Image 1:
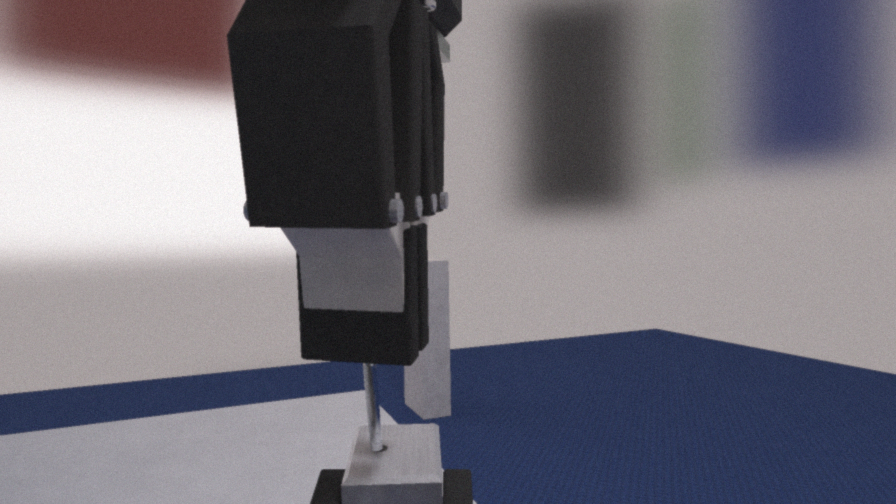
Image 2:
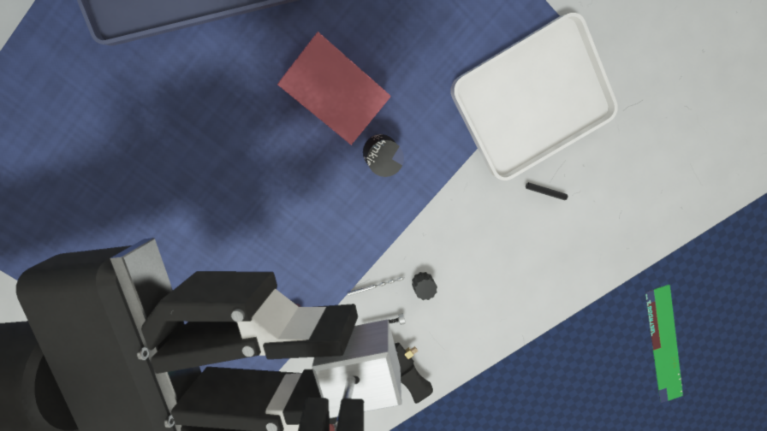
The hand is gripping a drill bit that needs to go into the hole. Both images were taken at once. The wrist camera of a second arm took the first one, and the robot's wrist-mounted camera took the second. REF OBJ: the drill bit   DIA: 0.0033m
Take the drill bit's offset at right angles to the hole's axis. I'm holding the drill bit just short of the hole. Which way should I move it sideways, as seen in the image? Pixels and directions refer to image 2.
Right.

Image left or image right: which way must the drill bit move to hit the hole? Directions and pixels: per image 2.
Image right

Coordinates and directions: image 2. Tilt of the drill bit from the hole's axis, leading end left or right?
right

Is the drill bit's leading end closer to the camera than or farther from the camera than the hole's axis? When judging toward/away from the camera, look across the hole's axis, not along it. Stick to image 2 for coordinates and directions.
closer

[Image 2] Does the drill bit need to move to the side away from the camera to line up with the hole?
Yes
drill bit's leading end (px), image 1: (376, 448)
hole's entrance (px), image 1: (380, 448)
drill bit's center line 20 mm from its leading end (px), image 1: (370, 375)
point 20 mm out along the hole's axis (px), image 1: (378, 373)
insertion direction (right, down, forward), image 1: [0.01, 0.99, 0.14]
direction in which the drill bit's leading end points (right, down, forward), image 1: [0.04, 0.98, 0.20]
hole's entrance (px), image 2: (354, 380)
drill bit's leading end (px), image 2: (351, 379)
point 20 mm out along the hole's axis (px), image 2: (350, 420)
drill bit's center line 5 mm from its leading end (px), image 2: (349, 387)
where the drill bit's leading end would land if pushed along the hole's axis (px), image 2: (351, 378)
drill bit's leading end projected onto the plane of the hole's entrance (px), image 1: (376, 450)

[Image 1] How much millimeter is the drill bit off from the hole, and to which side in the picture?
1.1 mm to the left

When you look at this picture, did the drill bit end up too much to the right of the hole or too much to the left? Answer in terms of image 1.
left
